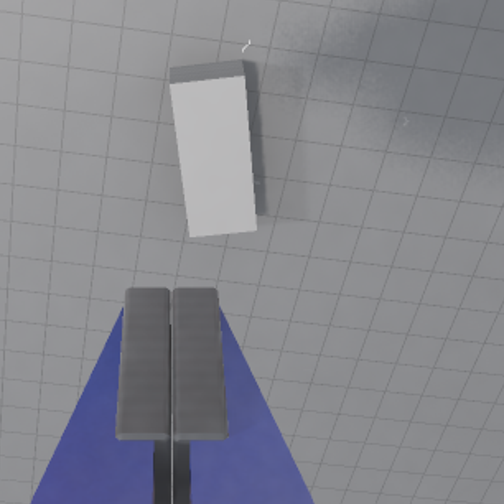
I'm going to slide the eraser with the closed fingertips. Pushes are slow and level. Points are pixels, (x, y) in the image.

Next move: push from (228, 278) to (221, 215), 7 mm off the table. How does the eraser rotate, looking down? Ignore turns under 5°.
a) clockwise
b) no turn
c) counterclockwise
b
